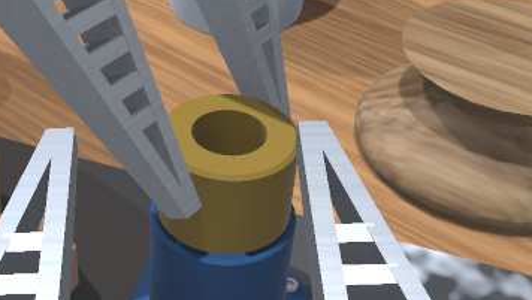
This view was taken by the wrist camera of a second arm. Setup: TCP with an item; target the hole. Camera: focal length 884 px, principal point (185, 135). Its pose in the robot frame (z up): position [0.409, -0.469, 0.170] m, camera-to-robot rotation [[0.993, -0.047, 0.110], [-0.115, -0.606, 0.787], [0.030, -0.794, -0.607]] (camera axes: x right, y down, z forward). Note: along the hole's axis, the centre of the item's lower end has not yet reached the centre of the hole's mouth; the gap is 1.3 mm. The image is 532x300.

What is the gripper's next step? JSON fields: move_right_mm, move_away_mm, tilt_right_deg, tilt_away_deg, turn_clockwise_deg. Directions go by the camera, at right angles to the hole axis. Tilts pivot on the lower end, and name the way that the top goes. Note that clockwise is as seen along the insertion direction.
{"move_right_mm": 0.0, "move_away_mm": 0.0, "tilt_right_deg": 0, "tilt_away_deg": 0, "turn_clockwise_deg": 0}

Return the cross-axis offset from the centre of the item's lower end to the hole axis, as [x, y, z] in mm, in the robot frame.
[0.0, 0.0, 0.0]

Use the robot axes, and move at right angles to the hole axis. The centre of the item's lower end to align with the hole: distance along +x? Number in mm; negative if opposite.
0.0

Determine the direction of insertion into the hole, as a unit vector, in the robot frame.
[0.00, 0.00, -1.00]
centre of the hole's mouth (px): (223, 211)
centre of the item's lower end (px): (223, 206)
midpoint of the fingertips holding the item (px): (234, 171)
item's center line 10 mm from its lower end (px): (226, 170)
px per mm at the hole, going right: 4.7
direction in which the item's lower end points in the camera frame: [-0.03, 0.80, 0.61]
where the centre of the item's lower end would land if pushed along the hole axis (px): (223, 211)
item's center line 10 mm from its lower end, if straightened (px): (226, 170)
